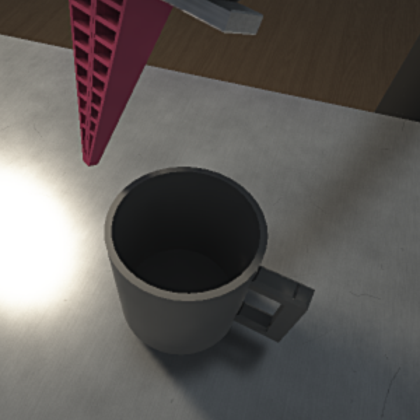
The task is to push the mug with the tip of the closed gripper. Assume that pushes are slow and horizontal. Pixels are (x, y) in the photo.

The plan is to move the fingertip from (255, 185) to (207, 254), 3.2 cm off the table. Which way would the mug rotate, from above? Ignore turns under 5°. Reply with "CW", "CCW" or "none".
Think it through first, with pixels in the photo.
In the photo, it goes mostly down.
The center of mass is at (190, 277).
The push's line passes through the center of mass.
Pushing down, through the center of mass, slides it with almost no turn.
Answer: none
